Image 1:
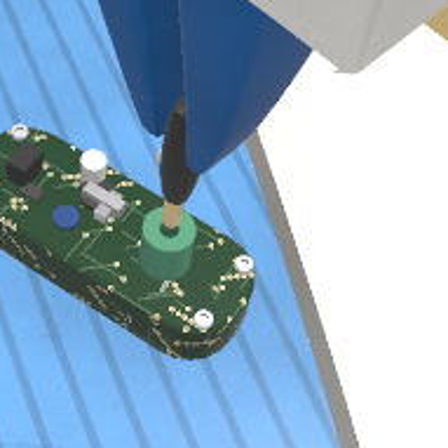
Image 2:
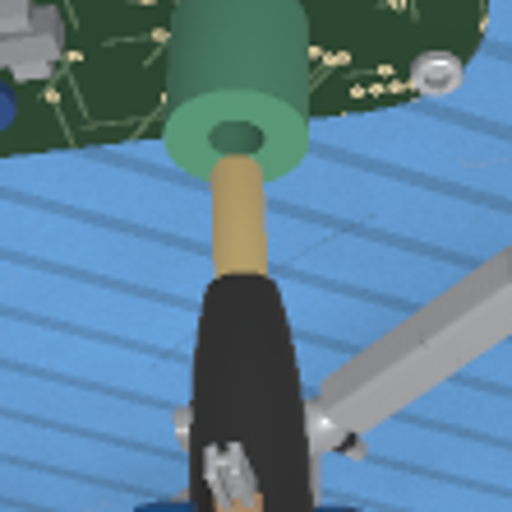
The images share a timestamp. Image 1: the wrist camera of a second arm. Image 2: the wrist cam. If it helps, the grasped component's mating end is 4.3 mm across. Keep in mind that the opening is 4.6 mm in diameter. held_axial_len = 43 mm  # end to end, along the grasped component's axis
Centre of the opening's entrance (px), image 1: (169, 228)
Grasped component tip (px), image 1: (170, 220)
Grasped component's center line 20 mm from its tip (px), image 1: (179, 172)
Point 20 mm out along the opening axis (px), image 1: (177, 175)
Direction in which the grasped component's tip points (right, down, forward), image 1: [0.01, 0.45, 0.89]
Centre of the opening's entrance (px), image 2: (236, 139)
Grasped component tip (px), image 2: (236, 168)
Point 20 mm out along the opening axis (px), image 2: (231, 343)
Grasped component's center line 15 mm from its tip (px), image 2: (243, 328)
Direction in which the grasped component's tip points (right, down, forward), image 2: [-0.01, -0.75, 0.66]
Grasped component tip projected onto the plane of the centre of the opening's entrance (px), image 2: (237, 139)
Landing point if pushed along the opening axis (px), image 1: (169, 228)
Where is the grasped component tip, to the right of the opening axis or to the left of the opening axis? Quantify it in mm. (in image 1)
0.1 mm right
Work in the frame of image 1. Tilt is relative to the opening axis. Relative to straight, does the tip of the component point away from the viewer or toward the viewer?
away
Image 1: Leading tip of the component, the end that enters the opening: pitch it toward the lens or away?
Toward the lens
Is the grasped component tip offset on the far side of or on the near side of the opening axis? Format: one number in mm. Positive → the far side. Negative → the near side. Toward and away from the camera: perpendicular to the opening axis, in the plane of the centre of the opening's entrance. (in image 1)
0.0
